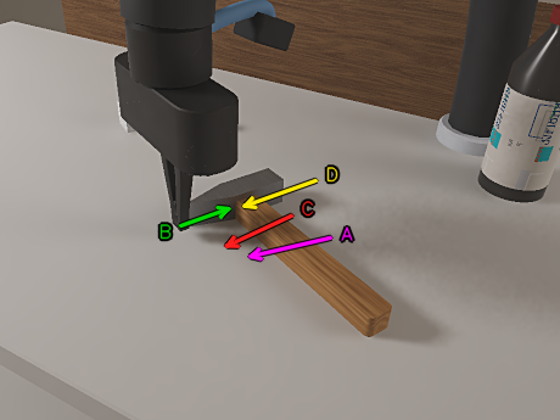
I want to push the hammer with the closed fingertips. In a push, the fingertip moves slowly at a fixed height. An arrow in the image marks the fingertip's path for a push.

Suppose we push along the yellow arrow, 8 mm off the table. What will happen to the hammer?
It slides along with almost no turn.

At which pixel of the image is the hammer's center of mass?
[247, 202]

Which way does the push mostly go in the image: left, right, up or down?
left

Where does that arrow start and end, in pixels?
From [316, 180] to [244, 206]
